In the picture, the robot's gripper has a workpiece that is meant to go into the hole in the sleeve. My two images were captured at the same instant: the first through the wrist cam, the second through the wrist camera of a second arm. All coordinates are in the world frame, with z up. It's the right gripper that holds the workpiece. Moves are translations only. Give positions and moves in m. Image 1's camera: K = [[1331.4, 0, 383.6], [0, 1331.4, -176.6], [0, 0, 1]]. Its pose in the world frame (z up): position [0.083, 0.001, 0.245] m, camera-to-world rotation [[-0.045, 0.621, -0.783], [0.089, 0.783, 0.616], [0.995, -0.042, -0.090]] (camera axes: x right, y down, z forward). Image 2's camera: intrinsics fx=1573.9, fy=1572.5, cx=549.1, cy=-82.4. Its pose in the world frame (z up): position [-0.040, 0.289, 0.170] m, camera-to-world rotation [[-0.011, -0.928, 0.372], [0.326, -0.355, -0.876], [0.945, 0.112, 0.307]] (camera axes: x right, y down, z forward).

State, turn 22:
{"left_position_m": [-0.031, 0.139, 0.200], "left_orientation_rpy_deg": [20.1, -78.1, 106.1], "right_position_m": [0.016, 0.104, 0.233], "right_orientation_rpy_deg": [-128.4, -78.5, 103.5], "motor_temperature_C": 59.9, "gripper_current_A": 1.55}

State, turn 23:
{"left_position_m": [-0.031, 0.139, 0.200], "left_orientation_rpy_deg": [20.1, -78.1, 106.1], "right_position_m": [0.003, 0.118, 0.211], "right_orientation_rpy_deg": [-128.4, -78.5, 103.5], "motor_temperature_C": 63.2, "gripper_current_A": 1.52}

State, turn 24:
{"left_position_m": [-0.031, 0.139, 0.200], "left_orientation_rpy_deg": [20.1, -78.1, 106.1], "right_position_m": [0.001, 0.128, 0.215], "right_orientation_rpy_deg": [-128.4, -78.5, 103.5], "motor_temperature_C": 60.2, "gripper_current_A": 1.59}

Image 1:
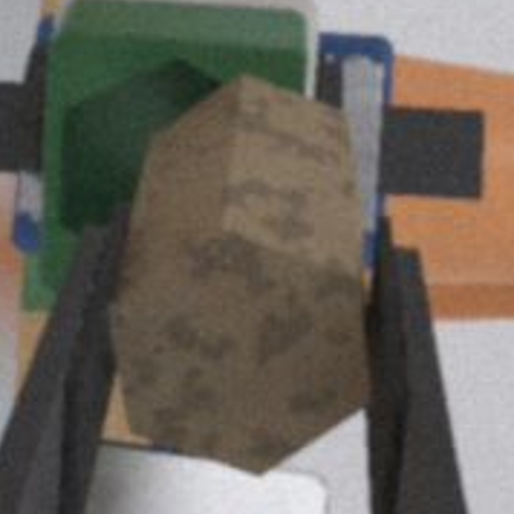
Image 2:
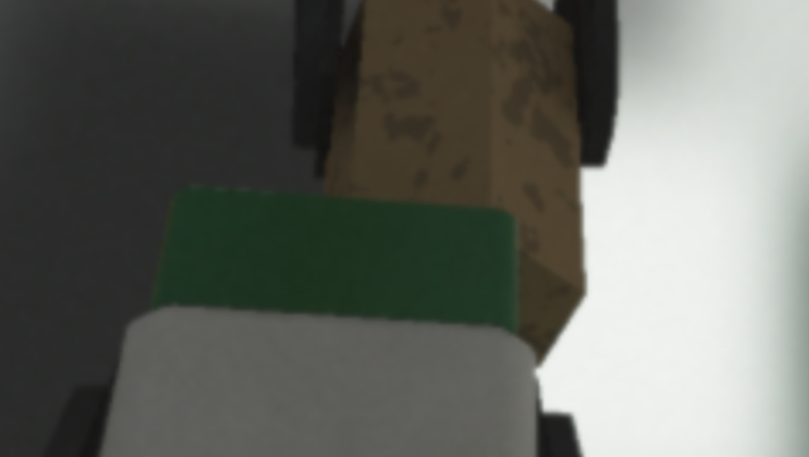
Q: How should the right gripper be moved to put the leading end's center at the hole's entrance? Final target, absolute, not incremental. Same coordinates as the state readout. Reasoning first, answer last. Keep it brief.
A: Now at [0.001, 0.128, 0.215]
Move by [0.001, -0.002, -0.011]
x: 0.001 + 0.001 = 0.002
y: 0.128 - 0.002 = 0.126
z: 0.215 - 0.011 = 0.204
Answer: [0.002, 0.126, 0.204]

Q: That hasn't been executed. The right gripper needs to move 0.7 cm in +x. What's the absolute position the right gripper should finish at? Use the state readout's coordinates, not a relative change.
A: [0.008, 0.128, 0.215]

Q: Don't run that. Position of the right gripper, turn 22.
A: [0.016, 0.104, 0.233]
